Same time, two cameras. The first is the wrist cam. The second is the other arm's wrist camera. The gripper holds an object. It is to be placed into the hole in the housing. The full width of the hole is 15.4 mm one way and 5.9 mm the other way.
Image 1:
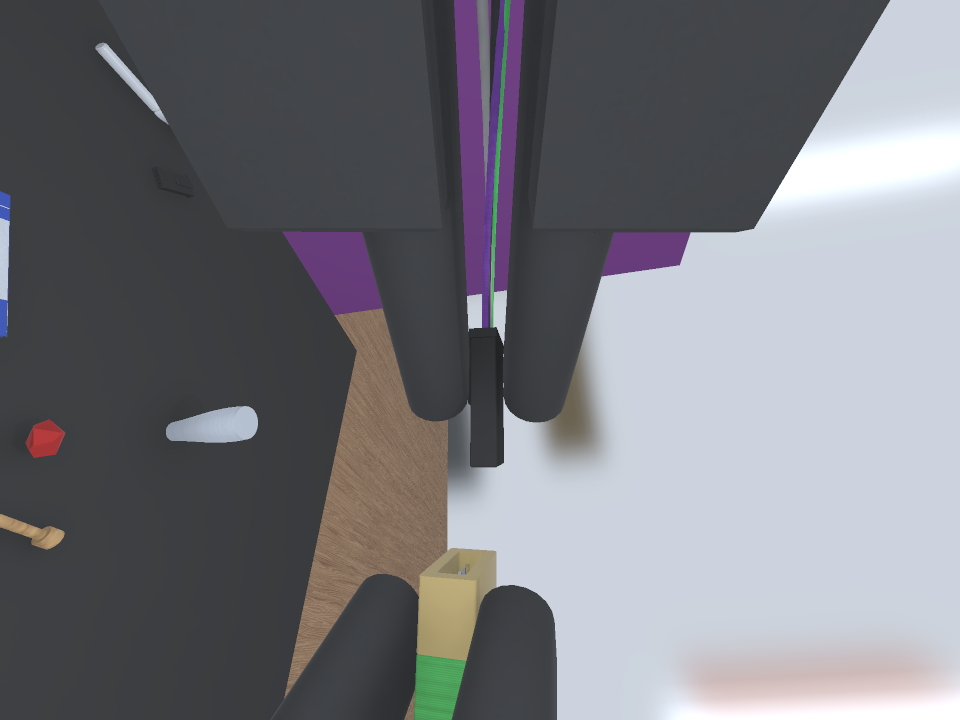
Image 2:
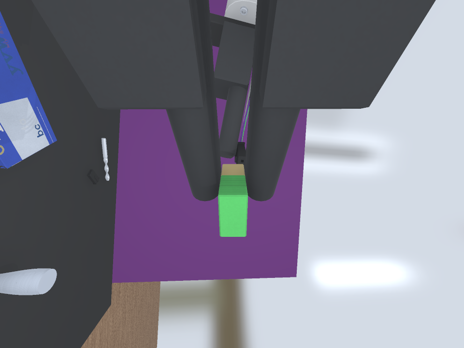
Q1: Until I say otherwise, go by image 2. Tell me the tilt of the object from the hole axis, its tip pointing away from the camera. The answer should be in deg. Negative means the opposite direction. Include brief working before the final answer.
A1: Tip at (241, 167)
20 mm back along its center line: (240, 156)
If it were straight, that would be at (240, 156)
The difference has a component of 0.5 px towards the camera
At about 1.28 px/mm, that's 0.5 / 1.28 = 0.4 mm
Its tail end leans asin(0.4 / 20) = 1° that way, so its tip points away from the camera
Answer: 1

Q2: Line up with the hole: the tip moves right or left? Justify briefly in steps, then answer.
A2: Tip at (241, 167), hole at (233, 181)
Gap along the axis ≈ 19.5 mm
Pushed straight in, it lands at (243, 182)
Its miss has a component of 10.2 px right
Scale that way ≈ 1.85 px/mm
Offset = 10.2 / 1.85 = 5.5 mm
Answer: Left

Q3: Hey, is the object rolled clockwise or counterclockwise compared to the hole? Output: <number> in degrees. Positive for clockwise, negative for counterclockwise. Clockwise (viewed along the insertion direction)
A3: -4

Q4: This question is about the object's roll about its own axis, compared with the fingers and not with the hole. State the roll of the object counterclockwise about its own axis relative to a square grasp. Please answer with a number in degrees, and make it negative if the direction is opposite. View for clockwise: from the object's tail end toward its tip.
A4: -8
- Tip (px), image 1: (488, 465)
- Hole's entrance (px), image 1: (462, 561)
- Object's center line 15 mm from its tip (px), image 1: (488, 396)
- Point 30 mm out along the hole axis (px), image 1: (464, 416)
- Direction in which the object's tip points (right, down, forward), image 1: [0.00, 0.98, -0.22]
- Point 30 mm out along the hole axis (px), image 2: (233, 161)
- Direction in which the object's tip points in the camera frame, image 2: [0.00, 0.45, -0.89]
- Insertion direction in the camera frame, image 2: [-0.01, 0.43, -0.90]
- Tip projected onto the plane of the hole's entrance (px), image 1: (488, 563)

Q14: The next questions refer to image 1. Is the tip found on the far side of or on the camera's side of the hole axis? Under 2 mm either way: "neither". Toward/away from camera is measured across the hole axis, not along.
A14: neither
